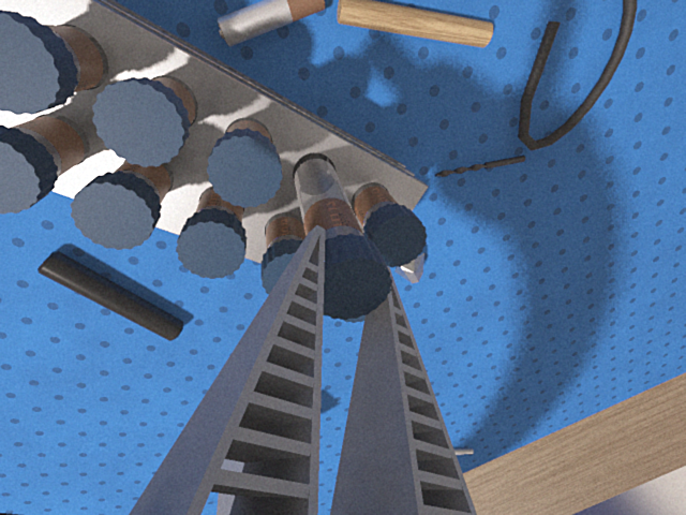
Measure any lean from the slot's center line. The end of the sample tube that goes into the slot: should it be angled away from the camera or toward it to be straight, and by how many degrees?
Away from the camera, 6°
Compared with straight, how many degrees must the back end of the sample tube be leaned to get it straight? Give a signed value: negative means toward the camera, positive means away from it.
-6°
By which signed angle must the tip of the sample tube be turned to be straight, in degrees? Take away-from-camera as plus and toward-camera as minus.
+6°
